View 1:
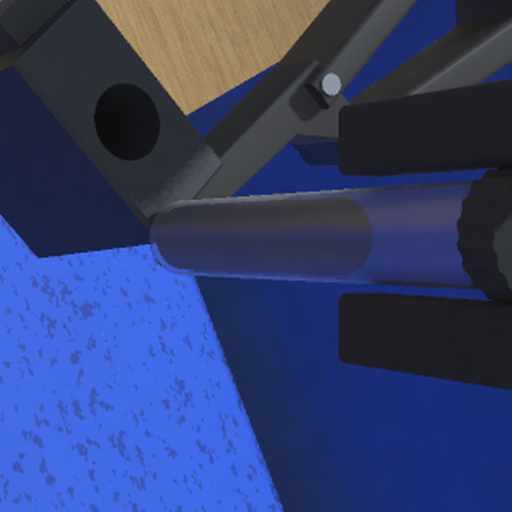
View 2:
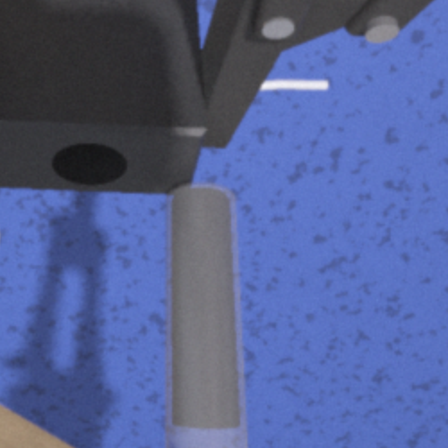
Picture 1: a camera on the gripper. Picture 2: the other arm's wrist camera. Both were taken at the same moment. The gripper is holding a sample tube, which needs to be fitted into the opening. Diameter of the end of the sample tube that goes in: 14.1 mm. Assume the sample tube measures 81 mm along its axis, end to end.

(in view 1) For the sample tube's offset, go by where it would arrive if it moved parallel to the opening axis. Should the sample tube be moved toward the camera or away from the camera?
toward the camera

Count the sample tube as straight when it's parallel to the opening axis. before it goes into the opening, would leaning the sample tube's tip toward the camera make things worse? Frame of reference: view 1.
no

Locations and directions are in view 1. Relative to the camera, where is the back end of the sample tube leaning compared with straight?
Toward the camera

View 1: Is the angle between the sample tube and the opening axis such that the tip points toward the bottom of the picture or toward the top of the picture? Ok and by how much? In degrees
Up, 3 degrees
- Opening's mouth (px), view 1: (127, 121)
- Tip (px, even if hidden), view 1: (178, 238)
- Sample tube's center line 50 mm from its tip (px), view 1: (364, 236)
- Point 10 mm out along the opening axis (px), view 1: (159, 111)
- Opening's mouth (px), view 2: (89, 165)
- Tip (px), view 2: (200, 194)
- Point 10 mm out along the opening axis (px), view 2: (87, 209)
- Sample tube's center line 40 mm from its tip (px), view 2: (205, 397)
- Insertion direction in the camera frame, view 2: [0.03, -0.83, 0.55]
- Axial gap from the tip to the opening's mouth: 0.9 mm
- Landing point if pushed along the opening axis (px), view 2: (199, 190)
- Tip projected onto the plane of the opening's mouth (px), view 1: (176, 238)

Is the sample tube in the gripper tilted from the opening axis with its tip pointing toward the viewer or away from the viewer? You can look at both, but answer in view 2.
Toward

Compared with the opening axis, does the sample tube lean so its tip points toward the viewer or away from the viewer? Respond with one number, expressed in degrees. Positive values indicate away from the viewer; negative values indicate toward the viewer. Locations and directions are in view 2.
-7
